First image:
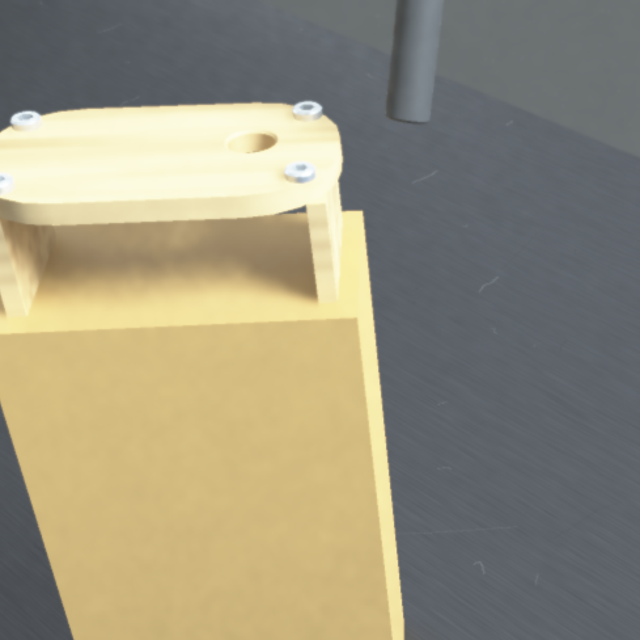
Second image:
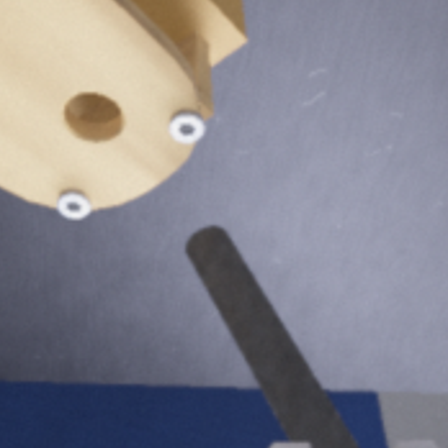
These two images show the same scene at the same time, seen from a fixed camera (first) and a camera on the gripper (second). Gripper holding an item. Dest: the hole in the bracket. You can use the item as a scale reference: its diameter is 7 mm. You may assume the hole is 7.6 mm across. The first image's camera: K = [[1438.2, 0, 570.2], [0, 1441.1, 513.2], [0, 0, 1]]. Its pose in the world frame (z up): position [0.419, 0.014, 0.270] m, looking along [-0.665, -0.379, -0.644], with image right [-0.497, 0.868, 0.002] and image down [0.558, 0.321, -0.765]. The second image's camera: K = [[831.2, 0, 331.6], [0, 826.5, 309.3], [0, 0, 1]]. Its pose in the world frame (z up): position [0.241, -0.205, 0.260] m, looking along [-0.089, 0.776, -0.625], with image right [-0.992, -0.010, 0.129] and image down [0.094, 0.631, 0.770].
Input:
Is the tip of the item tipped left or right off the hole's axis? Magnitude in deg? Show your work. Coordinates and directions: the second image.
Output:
Tip at (206, 242)
30 mm back along its center line: (291, 387)
If it were straight, that would be at (214, 408)
The difference has a component of 76.3 px right
At about 7.7 px/mm, that's 76.3 / 7.7 = 9.9 mm
Its back end leans asin(9.9 / 30) = 19° that way, so its tip points left
Answer: 19° left
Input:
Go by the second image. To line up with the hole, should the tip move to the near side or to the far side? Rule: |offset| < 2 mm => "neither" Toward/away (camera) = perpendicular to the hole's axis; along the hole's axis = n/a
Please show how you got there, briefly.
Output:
The second image: tip at (206, 242), hole at (93, 117)
The first image: tip at (406, 120), hole at (251, 141)
Let g be the gap along the axis, d the offset away from the second image's camera, and s the offset to the right in the second image
s ≈ 15.7 mm
In the second image it looks 16.1 mm out along the axis: 0.61 g + 0.78 d - 0.09 s = 16.1
In the first image it looks 0.8 mm out along the axis: 0.91 g - 0.33 d + 0.26 s = 0.8
Solving: g = 3.5 mm, d = 19.7 mm
Answer: near side
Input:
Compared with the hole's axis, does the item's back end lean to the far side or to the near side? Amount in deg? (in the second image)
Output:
4° to the near side
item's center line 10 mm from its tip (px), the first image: (414, 54)
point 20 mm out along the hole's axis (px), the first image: (232, 16)
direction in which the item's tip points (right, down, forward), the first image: [-0.16, 0.91, 0.38]
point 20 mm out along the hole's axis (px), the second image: (84, 223)
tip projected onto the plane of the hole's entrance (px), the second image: (205, 225)
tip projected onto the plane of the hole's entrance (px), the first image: (408, 141)
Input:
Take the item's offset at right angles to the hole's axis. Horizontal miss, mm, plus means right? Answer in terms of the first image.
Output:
24.6 mm
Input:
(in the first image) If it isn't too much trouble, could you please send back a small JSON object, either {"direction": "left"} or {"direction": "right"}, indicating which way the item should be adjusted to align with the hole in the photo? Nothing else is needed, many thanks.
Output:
{"direction": "left"}
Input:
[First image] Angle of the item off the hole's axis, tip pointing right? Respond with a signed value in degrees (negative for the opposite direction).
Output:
-12
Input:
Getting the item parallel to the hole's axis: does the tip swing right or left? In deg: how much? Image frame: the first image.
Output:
12° right
